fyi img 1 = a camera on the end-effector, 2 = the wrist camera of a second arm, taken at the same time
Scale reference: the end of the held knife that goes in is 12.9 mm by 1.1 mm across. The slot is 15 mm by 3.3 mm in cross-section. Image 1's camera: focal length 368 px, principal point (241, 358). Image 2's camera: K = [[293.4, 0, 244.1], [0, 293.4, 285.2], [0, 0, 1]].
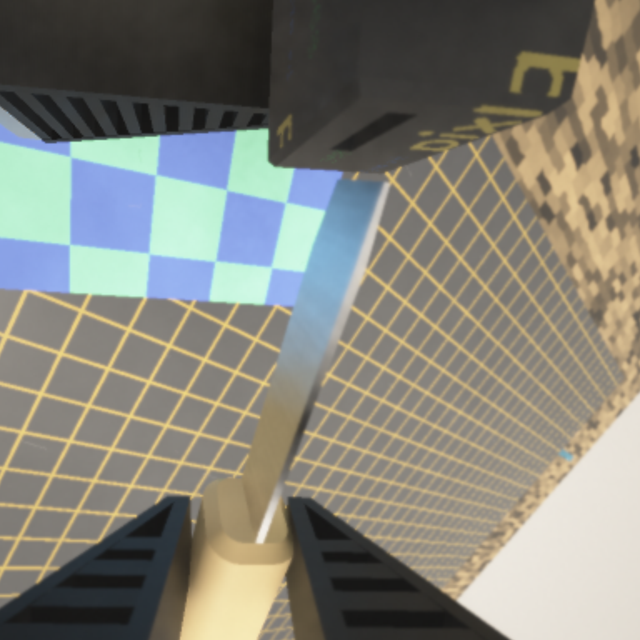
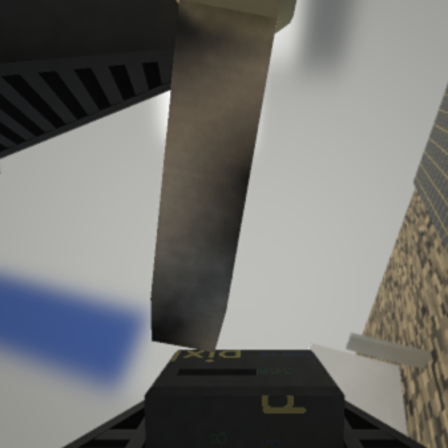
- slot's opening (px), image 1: (366, 135)
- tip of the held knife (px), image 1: (360, 180)
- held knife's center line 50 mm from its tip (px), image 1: (249, 511)
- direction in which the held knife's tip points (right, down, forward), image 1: [0.23, -0.88, -0.42]
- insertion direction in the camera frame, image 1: [0.02, -0.96, -0.29]
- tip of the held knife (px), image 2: (183, 346)
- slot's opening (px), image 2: (217, 372)
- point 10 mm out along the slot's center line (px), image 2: (216, 320)
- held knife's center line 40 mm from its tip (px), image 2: (218, 91)
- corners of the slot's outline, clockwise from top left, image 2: (179, 369), (256, 368), (257, 375), (175, 375)
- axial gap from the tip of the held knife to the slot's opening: 6.0 mm
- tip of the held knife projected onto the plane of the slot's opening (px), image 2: (184, 378)
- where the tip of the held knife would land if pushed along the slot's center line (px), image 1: (367, 117)

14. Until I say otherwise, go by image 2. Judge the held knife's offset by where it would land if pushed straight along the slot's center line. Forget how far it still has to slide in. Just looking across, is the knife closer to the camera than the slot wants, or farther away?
closer

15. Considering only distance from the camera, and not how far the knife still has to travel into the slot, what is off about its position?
It is too close to the camera

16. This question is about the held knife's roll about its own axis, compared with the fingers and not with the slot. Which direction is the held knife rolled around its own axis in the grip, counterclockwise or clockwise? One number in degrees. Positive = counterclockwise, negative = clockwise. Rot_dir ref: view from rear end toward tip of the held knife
-10

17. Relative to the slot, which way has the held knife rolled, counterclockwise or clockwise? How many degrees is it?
clockwise, 1°

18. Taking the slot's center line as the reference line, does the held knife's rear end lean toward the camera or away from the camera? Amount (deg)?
toward, 12°

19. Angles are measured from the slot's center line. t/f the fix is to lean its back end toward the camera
false

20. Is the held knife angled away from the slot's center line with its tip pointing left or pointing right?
left

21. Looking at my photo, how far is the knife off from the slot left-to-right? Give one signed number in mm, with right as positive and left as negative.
-6.1 mm

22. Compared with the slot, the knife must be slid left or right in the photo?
Right
